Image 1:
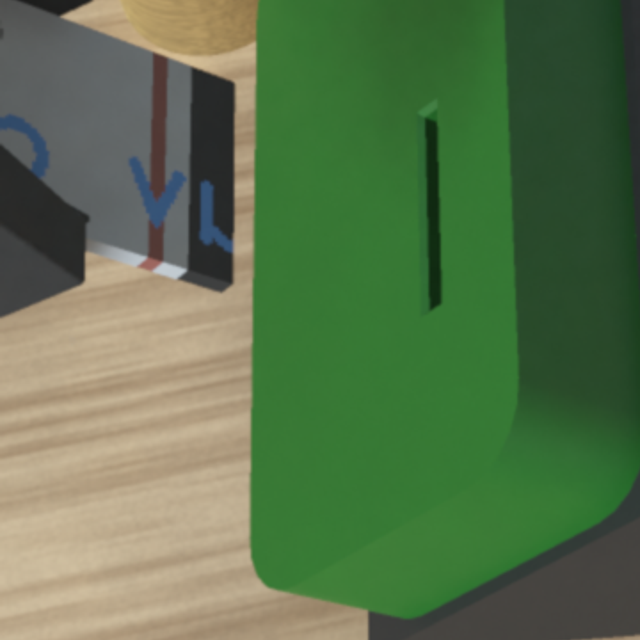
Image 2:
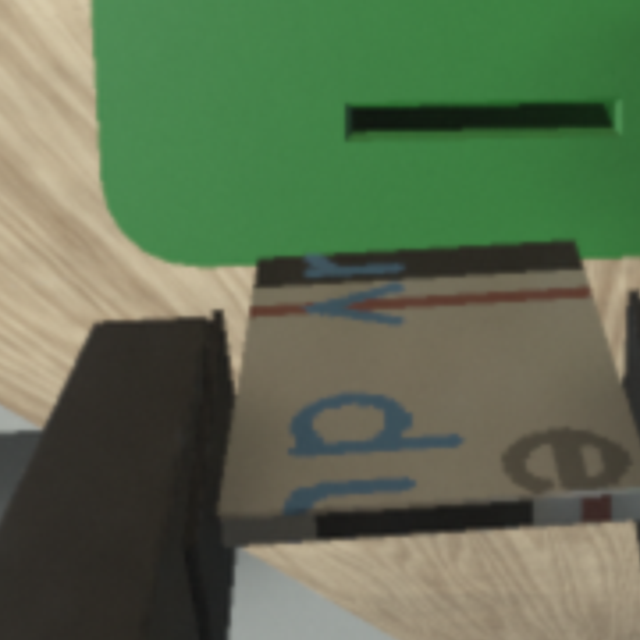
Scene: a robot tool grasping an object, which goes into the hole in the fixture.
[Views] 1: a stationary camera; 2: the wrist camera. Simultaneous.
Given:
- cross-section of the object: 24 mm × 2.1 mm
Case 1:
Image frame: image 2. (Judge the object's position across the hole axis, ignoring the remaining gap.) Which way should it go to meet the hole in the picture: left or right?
Right
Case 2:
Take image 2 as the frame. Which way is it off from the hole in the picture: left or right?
Left
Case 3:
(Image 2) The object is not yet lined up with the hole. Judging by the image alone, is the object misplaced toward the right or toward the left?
Toward the left
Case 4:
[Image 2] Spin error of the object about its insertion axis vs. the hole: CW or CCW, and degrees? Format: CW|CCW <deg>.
CCW 2
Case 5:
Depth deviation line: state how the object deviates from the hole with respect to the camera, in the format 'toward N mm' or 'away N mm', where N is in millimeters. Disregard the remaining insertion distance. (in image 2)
away 0.6 mm
